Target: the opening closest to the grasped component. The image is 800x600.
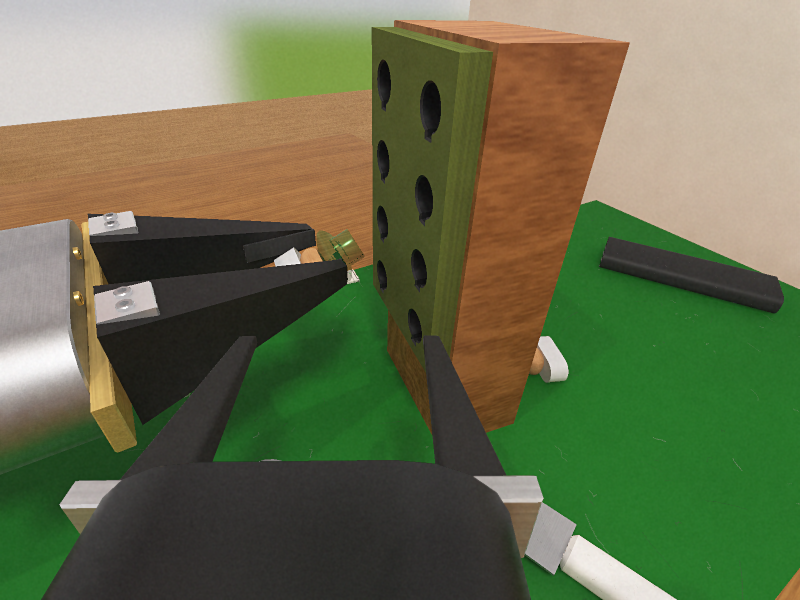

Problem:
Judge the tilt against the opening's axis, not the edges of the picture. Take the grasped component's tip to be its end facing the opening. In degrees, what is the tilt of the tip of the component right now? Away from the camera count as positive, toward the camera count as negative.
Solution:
-14°

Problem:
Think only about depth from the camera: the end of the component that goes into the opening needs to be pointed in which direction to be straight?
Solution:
Away from the camera

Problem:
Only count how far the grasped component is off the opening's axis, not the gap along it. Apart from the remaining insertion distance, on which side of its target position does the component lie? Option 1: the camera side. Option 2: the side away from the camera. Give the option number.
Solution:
1

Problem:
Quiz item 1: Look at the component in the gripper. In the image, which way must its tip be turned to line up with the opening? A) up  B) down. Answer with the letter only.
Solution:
B

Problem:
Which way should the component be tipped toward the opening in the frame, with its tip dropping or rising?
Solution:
dropping

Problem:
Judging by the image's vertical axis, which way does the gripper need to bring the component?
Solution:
Up
